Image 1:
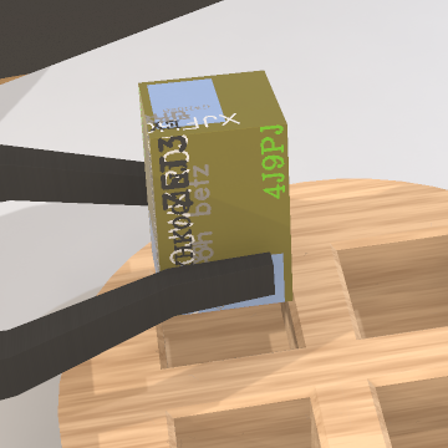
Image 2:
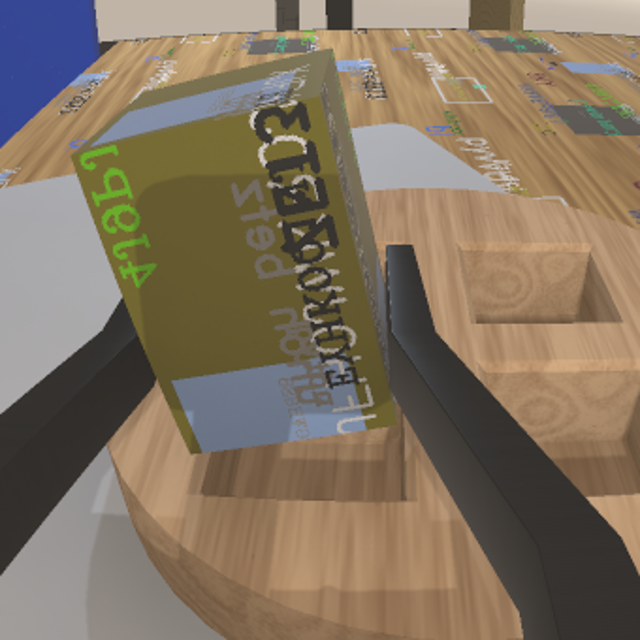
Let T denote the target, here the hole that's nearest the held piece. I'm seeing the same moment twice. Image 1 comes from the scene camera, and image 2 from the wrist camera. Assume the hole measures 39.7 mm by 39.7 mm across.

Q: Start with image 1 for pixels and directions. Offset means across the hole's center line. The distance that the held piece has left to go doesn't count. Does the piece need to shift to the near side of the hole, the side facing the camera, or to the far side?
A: near

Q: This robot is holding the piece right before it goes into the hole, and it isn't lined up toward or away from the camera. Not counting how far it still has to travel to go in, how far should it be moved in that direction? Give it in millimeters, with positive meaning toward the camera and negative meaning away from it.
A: +1.4 mm

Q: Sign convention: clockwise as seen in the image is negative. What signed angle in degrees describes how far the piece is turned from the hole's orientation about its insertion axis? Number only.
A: 2

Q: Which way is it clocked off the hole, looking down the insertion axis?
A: Counterclockwise

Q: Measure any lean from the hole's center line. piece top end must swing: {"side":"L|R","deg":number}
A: {"side":"L","deg":2}

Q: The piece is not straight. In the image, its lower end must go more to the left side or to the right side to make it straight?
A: right

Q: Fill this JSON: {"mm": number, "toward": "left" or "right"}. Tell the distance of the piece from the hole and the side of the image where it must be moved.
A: {"mm": 0.6, "toward": "right"}

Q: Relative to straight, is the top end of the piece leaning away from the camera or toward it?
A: It leans 12 degrees away from the camera.
